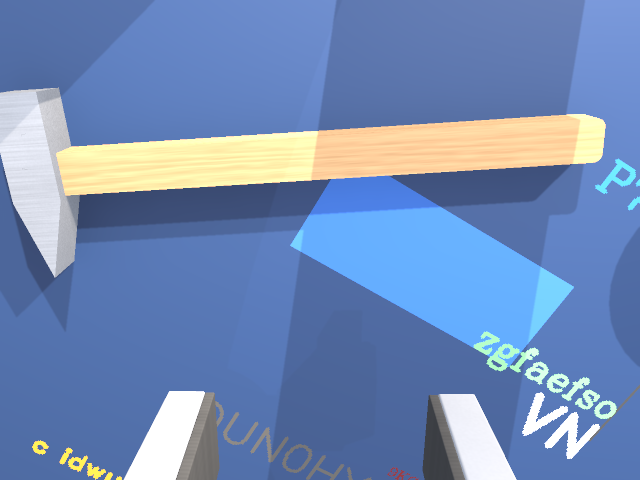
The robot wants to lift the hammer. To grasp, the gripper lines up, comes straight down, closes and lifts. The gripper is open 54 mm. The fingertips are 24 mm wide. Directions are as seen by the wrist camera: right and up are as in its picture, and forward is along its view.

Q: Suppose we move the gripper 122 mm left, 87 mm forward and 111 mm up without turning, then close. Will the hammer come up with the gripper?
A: Yes.
